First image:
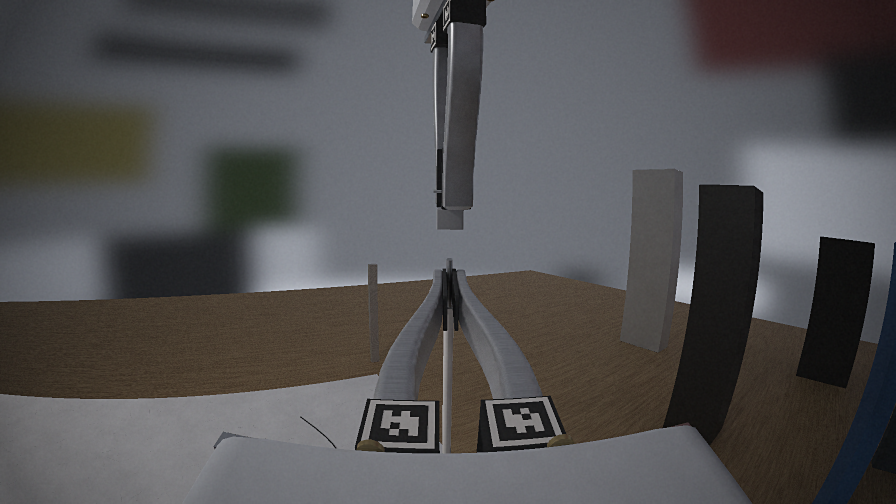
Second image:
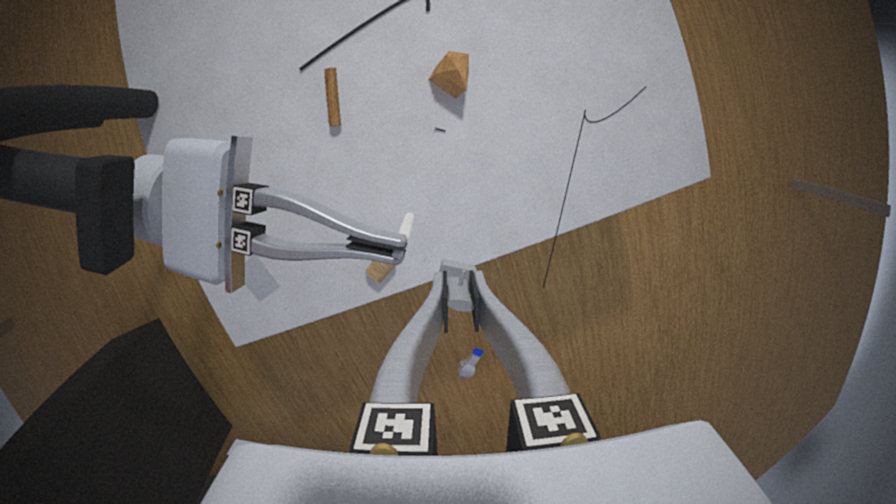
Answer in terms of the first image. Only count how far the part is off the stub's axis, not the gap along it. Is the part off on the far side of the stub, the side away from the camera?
Yes
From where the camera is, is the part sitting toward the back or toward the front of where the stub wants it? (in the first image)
back
